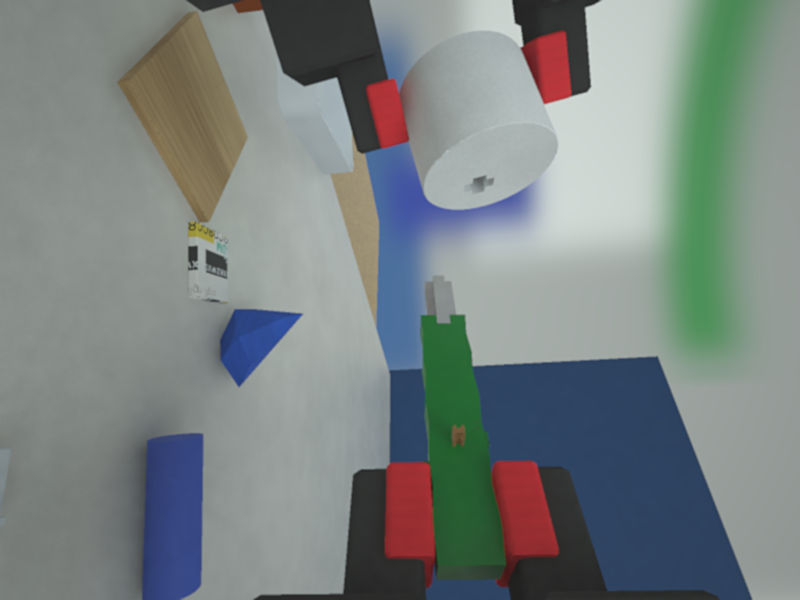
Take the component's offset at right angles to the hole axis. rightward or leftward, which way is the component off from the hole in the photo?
leftward
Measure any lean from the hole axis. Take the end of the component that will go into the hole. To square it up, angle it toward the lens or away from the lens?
Toward the lens
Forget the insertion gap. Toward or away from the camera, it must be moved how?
Toward the camera
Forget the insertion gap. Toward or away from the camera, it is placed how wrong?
Too far away from the camera
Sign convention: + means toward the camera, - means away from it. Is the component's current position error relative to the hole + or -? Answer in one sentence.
The error is -.
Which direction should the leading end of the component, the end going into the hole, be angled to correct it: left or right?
left
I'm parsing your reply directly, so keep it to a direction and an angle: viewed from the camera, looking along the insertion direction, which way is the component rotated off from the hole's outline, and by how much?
clockwise 9°
